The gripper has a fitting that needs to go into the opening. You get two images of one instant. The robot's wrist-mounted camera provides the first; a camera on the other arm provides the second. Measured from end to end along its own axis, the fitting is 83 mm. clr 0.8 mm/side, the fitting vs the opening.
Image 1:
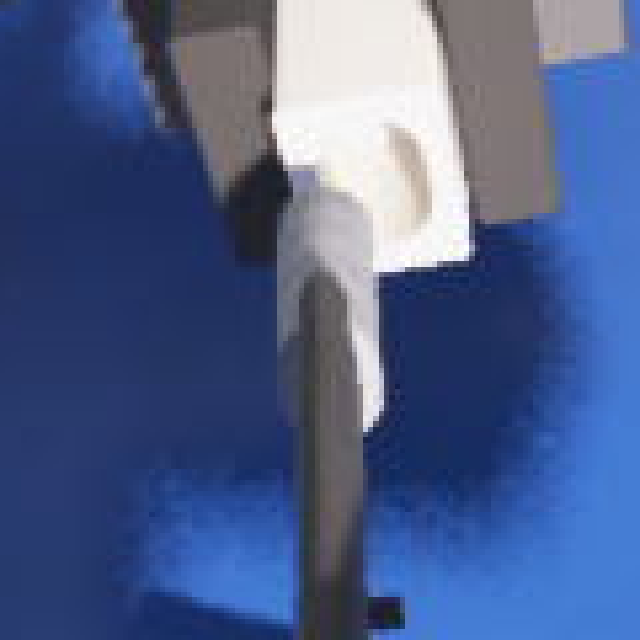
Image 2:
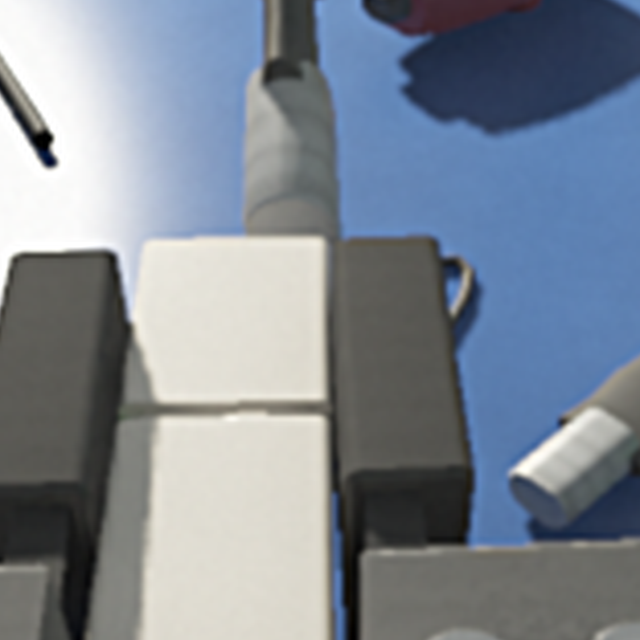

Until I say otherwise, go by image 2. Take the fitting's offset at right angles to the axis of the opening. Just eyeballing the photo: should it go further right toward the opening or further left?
It should go further left.

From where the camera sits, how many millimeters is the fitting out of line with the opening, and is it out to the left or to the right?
4 mm, to the right

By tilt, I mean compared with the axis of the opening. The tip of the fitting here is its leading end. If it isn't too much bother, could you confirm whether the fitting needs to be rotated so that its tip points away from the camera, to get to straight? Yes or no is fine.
No

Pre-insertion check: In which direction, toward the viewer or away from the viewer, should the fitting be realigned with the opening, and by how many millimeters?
Away from the viewer, 1 mm

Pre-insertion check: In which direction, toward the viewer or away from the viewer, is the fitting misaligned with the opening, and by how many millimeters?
Toward the viewer, 1 mm

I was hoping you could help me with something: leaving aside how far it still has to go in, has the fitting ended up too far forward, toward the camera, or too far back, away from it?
forward
